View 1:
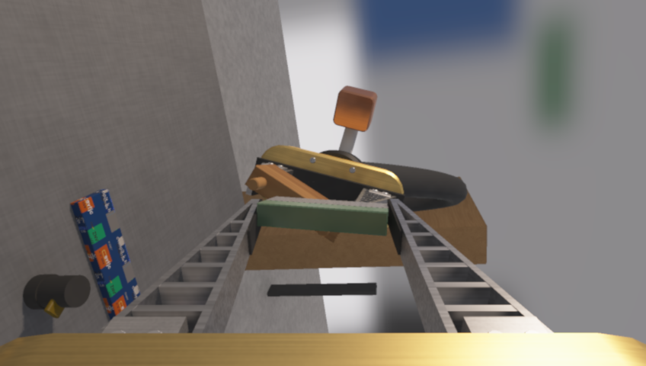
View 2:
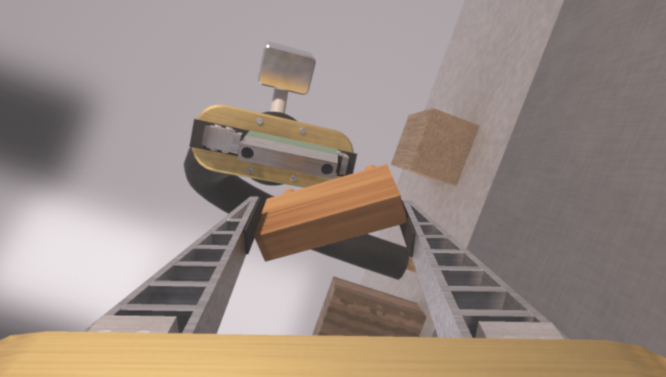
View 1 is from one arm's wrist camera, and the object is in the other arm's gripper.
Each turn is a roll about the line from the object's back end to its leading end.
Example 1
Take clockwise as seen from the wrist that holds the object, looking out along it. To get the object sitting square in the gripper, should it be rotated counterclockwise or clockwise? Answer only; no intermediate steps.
Clockwise
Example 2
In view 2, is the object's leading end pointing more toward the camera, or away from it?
Away
